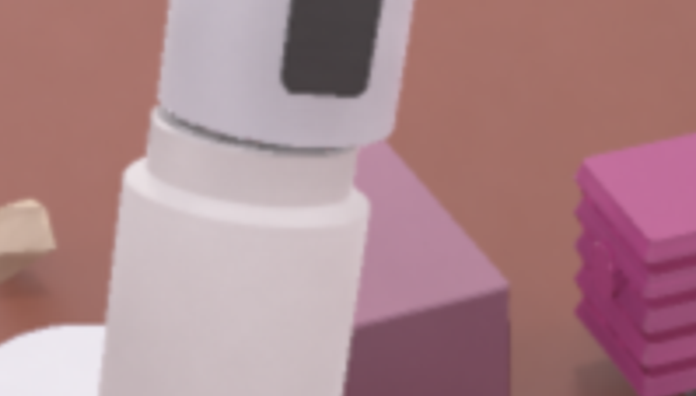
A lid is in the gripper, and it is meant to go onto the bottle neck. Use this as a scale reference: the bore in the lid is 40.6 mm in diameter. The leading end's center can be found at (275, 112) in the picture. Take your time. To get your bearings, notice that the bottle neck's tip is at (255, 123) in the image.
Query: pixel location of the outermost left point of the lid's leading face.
(158, 95)
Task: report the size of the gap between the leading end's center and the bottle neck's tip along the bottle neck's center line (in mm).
2 mm
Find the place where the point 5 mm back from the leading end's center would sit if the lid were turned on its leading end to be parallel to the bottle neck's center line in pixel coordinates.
(279, 86)
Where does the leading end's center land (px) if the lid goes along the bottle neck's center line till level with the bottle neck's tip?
(273, 125)
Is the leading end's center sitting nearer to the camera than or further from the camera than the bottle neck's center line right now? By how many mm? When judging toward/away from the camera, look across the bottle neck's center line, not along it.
Can't tell exactly from this view: somewhere between 8 mm nearer and 4 mm further. A closer look or another angle would help.
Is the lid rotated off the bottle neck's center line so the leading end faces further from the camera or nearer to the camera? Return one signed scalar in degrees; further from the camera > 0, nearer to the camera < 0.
1
